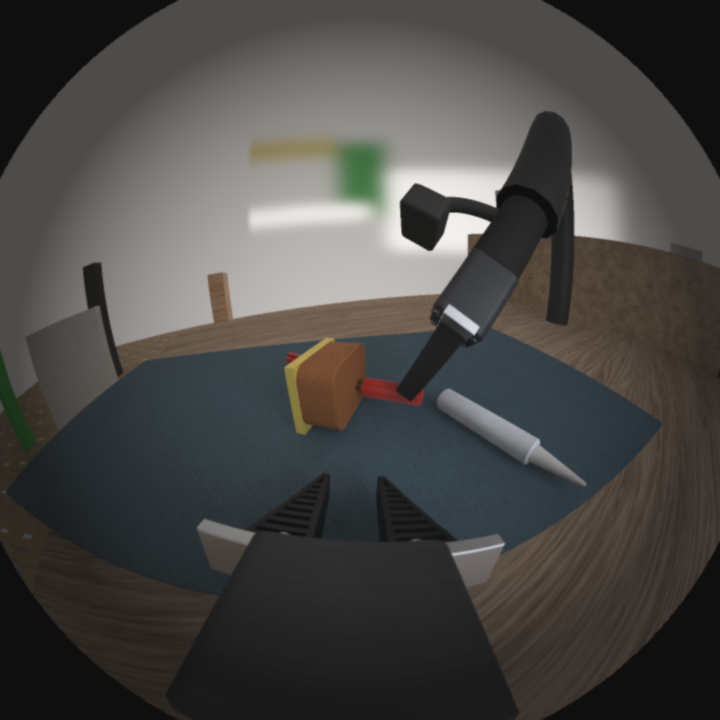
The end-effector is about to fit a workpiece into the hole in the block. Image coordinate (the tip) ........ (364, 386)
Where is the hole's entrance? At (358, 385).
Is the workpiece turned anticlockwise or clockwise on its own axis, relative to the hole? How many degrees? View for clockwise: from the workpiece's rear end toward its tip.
24.4° clockwise

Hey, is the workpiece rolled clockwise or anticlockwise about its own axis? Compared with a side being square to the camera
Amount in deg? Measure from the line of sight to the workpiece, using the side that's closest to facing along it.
5.5° anticlockwise

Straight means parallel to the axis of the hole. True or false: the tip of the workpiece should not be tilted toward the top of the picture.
True

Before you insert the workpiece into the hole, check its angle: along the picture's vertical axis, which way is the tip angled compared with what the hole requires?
Up

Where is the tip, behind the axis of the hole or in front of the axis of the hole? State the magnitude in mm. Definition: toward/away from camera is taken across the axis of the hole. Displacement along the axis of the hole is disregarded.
Can't tell exactly from this view: probably between 9 mm in front and 2 mm behind. A closer look or another angle would help.

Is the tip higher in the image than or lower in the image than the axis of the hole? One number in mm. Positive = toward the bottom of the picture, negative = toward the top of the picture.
0

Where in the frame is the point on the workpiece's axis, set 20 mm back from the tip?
(391, 391)

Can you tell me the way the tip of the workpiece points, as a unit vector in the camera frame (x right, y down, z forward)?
[-0.92, -0.12, 0.37]

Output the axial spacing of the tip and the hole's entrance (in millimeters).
5

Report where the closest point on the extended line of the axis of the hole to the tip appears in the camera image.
(364, 386)

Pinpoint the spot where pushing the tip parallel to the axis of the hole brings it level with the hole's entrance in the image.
(357, 386)

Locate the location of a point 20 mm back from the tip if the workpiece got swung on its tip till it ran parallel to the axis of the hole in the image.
(391, 389)
